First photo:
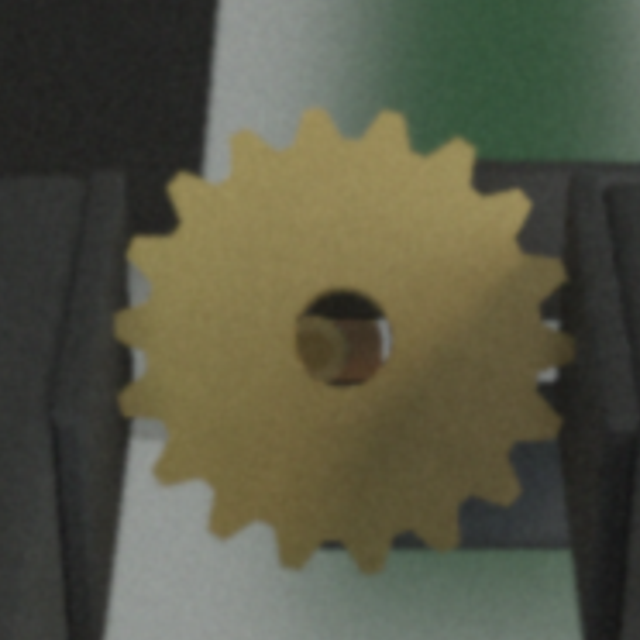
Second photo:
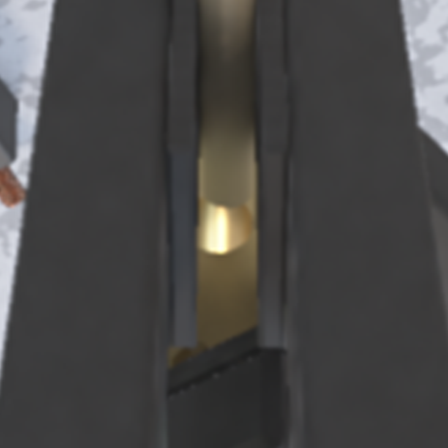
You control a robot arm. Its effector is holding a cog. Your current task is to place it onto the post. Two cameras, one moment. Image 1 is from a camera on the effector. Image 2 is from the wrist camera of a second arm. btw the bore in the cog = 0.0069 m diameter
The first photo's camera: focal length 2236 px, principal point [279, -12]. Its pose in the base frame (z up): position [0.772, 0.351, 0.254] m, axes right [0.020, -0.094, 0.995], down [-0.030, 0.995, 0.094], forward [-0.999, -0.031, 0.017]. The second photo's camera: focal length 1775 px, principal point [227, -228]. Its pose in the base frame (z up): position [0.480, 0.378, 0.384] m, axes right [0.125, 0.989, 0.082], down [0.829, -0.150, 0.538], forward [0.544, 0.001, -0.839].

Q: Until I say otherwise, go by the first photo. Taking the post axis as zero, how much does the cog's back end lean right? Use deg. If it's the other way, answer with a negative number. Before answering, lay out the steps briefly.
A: Leading end at [342, 339]
10 mm back along its center line: [342, 337]
If it were straight, that would be at [341, 339]
The difference has a component of 0.8 px right
At about 14.65 px/mm, that's 0.8 / 14.65 = 0.1 mm
Its back end leans asin(0.1 / 10) = 1° that way, so its leading end points left
So: 1

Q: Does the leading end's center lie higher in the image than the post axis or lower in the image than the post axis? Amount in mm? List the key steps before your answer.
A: Leading end at [342, 339], post at [311, 351]
Gap along the axis ≈ 1.4 mm
Pushed straight on, it lands at [343, 339]
Its miss has a component of 12.3 px toward the top of the picture
Scale that way ≈ 13.82 px/mm
Offset = 12.3 / 13.82 = 0.9 mm
So: 0.9 mm higher
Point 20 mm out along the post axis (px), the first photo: [304, 353]
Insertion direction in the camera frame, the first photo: [0.04, 0.16, 0.99]
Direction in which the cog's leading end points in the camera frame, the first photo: [0.03, 0.17, 0.99]
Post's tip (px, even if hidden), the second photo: [227, 194]
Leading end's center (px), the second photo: [217, 222]
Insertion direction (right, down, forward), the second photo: [0.00, -0.80, -0.60]
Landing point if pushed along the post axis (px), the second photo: [217, 213]
